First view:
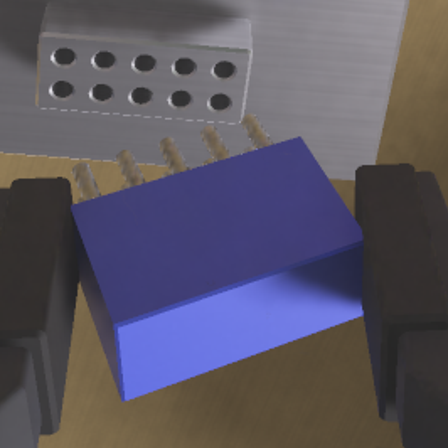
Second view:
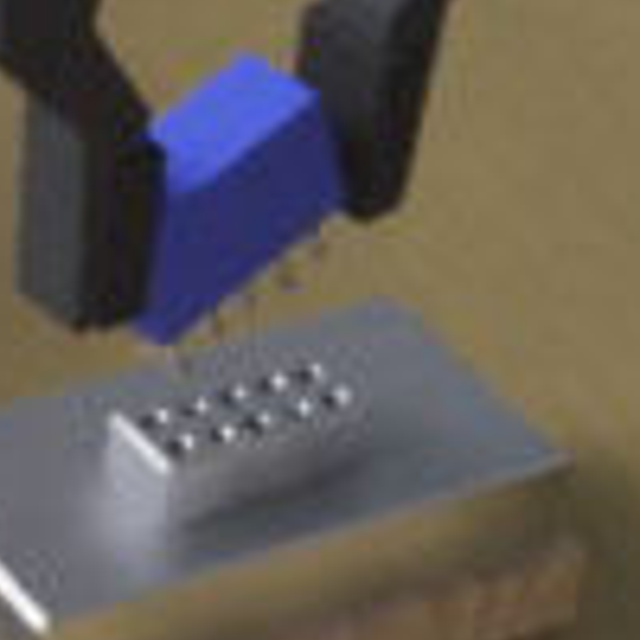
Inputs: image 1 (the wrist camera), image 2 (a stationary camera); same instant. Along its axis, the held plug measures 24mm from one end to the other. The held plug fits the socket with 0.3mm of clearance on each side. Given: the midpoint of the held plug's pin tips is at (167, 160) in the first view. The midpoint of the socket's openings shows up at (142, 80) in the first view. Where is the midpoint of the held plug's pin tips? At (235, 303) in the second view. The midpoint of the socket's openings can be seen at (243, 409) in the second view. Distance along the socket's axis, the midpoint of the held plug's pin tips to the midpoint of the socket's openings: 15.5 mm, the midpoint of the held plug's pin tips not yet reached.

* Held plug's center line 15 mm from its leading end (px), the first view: (214, 255)
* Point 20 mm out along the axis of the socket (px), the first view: (133, 188)
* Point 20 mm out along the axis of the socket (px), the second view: (266, 258)
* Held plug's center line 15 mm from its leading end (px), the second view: (207, 204)
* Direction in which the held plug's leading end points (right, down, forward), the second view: [0.18, 0.70, 0.69]
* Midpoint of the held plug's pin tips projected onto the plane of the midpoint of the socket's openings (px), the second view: (217, 420)
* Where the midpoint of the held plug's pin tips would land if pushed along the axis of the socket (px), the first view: (171, 80)
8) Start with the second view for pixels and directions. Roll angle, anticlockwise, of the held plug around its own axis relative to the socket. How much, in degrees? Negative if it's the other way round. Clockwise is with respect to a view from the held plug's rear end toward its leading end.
8
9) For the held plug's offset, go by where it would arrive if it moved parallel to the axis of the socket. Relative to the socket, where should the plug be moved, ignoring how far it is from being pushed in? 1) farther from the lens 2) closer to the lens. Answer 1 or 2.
1
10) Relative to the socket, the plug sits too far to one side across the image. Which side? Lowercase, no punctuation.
left
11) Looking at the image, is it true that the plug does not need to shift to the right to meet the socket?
No
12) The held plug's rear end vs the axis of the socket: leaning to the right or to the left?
Left
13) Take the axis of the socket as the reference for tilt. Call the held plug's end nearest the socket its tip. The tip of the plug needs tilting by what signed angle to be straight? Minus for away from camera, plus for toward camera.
+13°
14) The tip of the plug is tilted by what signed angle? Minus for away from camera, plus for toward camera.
-13°
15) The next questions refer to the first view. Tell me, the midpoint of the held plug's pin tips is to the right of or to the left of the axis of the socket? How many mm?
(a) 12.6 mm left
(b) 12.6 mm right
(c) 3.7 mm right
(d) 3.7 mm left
c
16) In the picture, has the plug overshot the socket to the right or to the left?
It has overshot to the right.
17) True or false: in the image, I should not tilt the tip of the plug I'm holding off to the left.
True
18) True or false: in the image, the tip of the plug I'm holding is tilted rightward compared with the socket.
False
